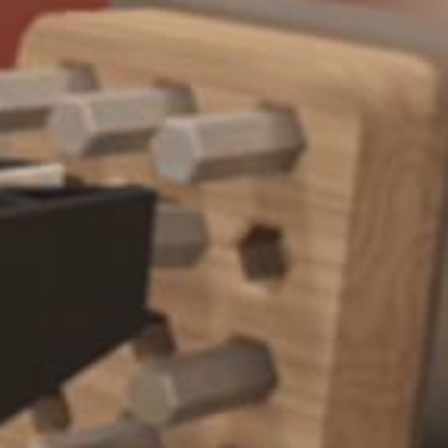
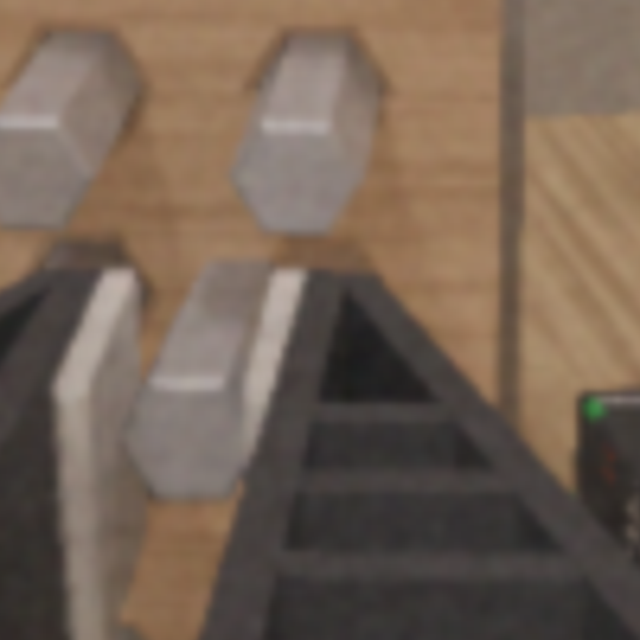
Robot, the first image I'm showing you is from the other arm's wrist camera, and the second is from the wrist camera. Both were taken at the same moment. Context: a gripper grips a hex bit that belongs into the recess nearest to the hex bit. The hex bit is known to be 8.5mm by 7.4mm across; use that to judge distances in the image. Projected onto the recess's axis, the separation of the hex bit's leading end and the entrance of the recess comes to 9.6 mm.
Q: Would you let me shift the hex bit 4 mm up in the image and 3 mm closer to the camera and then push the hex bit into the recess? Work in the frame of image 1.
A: Not yet. That move goes the wrong way. Tilt the hex bit's tail end 6° down in the image and 2° farther from the camera, pivoting on its tip. Shift the hex bit 4 mm down in the image and 3 mm closer to the camera. Then slide it straight in.
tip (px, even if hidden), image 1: (187, 236)
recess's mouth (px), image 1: (259, 257)
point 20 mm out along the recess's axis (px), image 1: (162, 276)
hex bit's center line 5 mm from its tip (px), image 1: (163, 236)
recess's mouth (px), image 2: (320, 302)
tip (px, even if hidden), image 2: (242, 310)
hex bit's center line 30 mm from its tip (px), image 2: (189, 440)
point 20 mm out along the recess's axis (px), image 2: (299, 409)
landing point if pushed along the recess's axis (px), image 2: (255, 263)
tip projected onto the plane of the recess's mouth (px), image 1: (233, 228)
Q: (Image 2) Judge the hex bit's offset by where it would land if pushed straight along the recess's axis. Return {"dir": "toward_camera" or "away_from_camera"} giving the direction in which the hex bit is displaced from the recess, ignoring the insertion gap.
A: {"dir": "toward_camera"}
